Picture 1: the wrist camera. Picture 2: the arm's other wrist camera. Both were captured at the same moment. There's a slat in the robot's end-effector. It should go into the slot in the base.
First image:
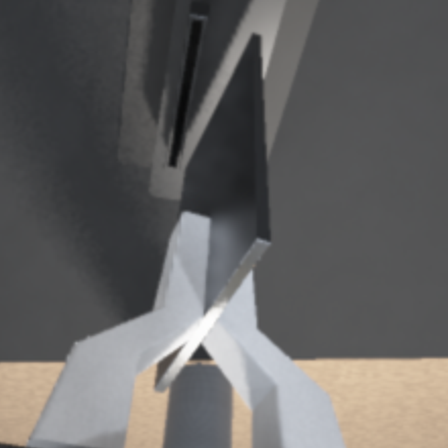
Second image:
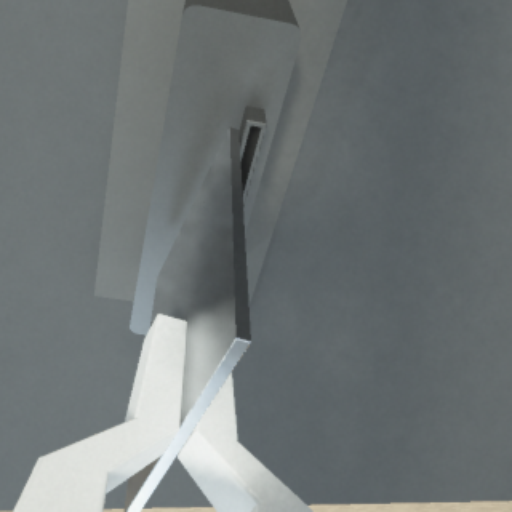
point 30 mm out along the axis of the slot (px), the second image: (234, 276)
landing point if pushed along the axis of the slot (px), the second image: (194, 207)
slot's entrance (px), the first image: (183, 101)
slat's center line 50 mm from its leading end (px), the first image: (211, 223)
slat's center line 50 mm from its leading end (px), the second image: (186, 330)
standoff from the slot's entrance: 0.001 m
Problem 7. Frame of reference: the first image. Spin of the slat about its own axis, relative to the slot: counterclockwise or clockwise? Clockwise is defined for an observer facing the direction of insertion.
clockwise
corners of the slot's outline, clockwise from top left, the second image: (250, 125), (261, 127), (218, 285), (209, 284)
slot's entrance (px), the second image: (232, 212)
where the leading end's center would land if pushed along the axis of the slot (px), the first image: (219, 106)
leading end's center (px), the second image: (194, 209)
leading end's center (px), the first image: (219, 107)
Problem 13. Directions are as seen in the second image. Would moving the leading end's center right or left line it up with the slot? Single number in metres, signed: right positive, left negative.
+0.013
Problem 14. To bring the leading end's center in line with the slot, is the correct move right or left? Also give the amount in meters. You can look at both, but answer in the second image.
right, 0.013 m
